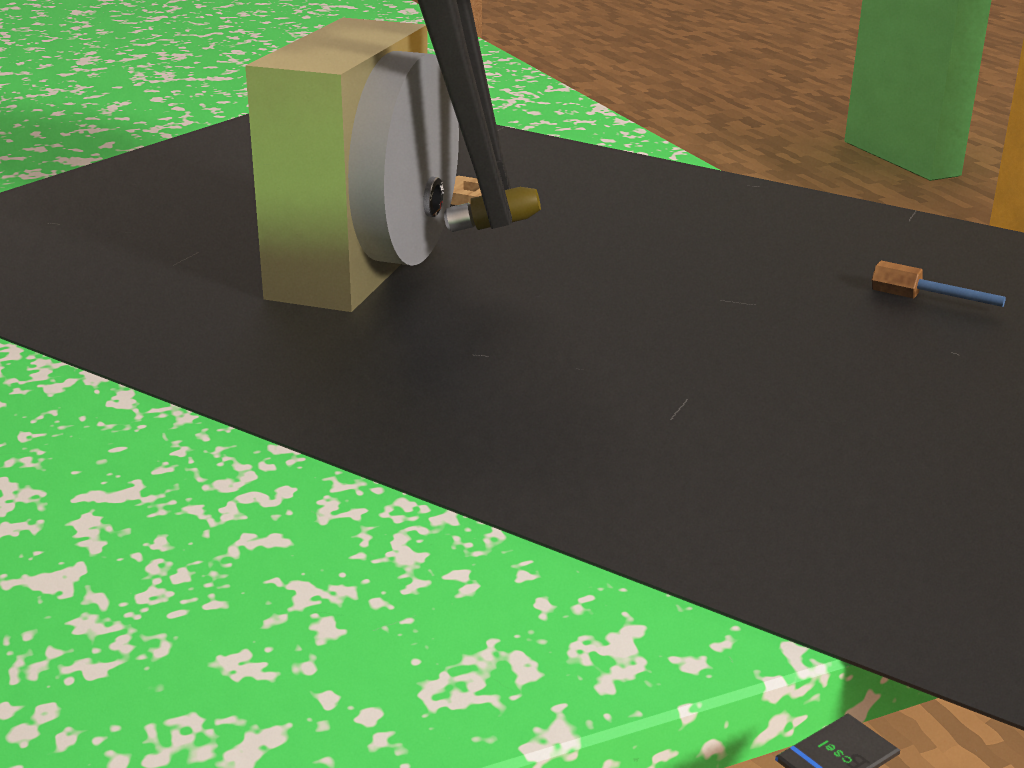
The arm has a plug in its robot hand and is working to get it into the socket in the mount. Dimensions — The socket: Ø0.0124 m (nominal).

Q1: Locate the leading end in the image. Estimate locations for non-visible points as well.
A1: [446, 220]
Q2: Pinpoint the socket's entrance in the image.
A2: [436, 197]
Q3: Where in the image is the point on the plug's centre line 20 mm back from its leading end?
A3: [487, 211]
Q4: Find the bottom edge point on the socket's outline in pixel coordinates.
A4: [435, 210]
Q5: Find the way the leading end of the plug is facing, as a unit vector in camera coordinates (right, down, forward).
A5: [-0.97, 0.20, 0.16]
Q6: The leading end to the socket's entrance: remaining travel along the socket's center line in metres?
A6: 0.0086 m
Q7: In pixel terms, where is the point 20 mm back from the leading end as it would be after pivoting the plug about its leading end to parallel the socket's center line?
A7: [486, 225]
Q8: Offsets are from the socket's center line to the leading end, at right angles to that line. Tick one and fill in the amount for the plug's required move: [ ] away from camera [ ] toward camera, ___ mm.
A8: Away from camera, 6.9 mm
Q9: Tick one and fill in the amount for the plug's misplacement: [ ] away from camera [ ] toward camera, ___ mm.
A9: Toward camera, 6.9 mm
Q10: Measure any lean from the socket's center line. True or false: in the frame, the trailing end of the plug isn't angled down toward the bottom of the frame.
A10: True
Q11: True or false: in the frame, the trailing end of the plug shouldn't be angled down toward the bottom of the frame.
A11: False
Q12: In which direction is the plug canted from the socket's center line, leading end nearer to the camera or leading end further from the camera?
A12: Nearer
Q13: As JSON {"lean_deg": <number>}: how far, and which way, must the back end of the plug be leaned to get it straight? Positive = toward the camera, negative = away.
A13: {"lean_deg": 8}
